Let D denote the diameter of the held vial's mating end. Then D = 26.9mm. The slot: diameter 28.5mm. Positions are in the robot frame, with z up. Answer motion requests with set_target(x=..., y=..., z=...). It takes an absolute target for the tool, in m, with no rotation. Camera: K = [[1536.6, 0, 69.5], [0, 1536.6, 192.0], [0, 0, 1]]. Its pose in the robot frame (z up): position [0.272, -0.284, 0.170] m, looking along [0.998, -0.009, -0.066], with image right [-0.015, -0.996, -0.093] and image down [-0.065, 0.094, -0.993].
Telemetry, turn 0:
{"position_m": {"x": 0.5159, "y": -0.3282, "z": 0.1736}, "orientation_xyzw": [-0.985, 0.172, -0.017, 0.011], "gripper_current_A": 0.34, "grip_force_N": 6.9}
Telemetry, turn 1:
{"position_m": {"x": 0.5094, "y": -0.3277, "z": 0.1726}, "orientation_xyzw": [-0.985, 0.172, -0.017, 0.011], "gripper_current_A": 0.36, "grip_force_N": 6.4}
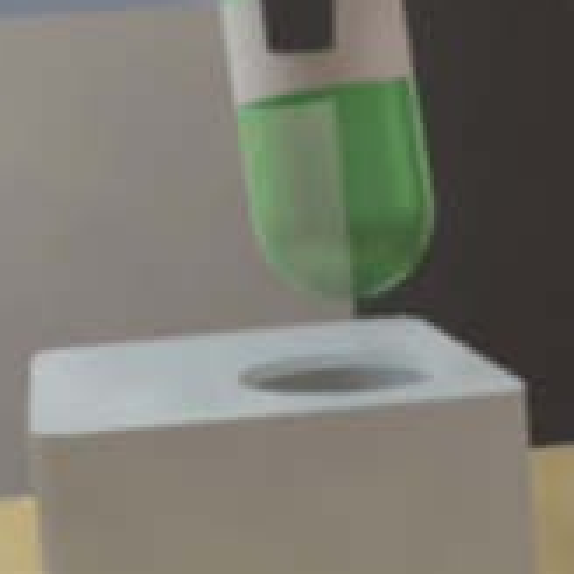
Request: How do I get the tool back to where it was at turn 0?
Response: set_target(x=0.5159, y=-0.3282, z=0.1736)
